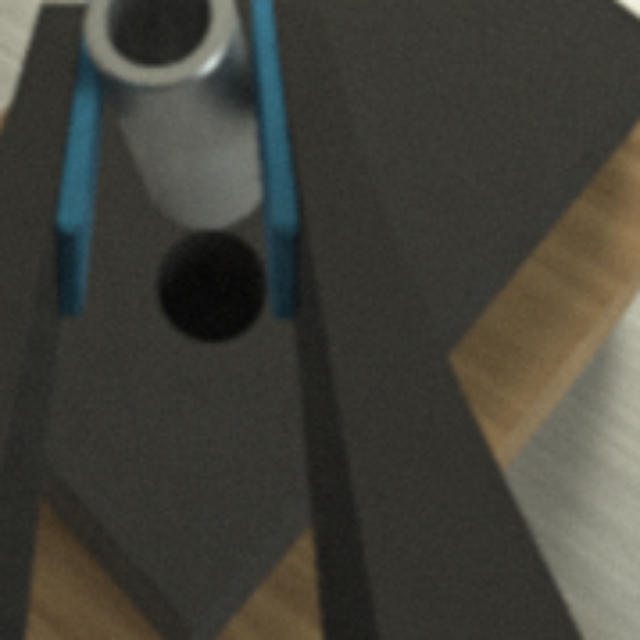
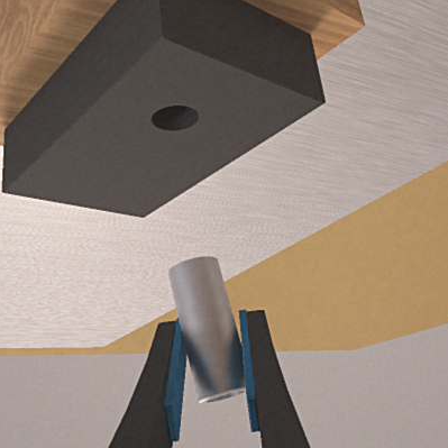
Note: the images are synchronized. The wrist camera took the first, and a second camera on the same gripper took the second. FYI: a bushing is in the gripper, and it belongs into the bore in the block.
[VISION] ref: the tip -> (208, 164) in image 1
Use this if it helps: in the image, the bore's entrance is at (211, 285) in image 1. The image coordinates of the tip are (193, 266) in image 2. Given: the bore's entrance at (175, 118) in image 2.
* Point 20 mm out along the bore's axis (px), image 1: (216, 211)
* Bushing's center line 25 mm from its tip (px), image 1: (162, 27)
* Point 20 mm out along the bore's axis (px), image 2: (182, 193)
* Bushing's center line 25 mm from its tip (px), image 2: (224, 387)
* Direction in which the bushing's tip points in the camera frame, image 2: [-0.25, -0.87, 0.43]
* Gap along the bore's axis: 38.4 mm
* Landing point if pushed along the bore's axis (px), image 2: (177, 111)
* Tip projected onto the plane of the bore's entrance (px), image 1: (201, 315)
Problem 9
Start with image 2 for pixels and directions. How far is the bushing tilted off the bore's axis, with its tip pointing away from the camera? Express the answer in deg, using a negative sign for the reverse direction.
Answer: 1
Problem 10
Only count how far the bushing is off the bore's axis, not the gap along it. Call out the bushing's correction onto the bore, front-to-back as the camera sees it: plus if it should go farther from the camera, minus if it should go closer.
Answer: +3.2 mm
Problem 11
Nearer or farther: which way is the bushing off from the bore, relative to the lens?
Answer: Nearer
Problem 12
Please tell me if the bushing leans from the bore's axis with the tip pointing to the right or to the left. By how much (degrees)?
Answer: Left, 9 degrees
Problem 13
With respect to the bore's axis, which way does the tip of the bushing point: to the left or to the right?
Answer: Left
